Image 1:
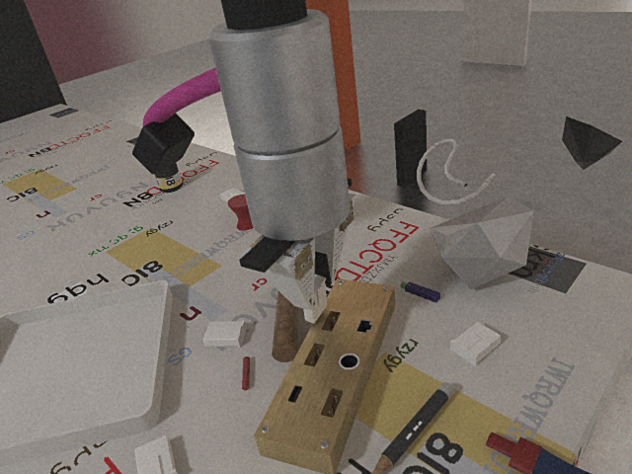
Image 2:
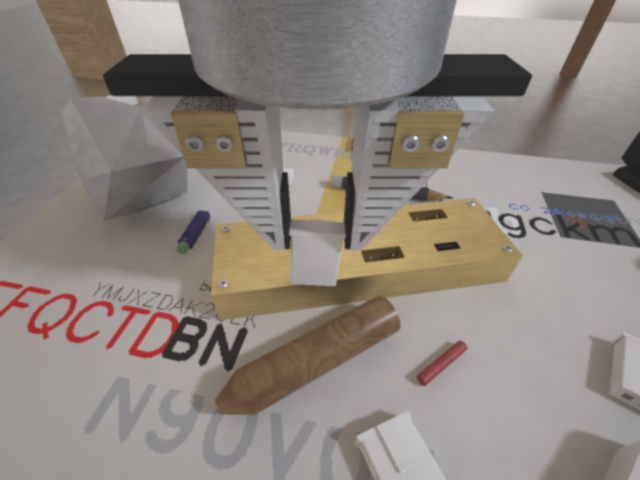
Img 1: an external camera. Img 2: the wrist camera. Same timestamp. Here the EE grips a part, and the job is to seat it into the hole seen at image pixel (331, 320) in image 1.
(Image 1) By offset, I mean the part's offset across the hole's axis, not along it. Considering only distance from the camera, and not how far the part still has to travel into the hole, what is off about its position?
It is too far from the camera
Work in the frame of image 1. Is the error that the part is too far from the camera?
Yes
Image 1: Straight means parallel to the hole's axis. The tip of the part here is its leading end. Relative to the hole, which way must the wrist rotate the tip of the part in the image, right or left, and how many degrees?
Right, 2.6 degrees
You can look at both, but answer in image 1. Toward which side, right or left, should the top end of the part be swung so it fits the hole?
left
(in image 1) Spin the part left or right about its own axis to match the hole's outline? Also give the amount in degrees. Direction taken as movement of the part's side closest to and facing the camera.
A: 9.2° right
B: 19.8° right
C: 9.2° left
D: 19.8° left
A
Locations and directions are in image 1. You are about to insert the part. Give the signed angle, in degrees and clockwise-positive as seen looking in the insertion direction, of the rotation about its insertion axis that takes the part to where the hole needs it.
-9.2°
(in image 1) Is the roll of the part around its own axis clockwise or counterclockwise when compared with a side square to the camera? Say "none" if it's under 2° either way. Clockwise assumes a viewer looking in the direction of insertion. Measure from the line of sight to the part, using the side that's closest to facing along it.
Clockwise
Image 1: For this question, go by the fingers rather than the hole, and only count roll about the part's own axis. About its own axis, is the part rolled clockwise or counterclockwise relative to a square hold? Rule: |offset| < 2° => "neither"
neither
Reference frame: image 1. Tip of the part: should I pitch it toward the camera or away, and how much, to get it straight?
Toward, 7.3°
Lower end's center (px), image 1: (316, 312)
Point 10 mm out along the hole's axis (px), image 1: (329, 311)
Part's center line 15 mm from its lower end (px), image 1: (314, 299)
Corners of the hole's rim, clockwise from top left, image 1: (330, 310), (340, 312), (331, 331), (321, 329)
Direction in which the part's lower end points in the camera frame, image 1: [0.07, 0.77, 0.63]
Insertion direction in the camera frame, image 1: [0.13, 0.84, 0.53]
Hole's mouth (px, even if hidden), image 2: (314, 262)
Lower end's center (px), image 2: (312, 279)
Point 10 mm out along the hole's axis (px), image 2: (314, 248)
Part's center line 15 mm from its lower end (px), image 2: (315, 254)
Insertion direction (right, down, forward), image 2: [0.00, 0.71, 0.71]
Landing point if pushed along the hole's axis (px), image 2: (312, 283)
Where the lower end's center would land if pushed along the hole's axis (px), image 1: (316, 315)
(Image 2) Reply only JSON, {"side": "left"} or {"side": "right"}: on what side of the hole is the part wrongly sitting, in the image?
{"side": "left"}
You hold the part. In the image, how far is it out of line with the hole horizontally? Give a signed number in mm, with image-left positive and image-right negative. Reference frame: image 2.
+1 mm
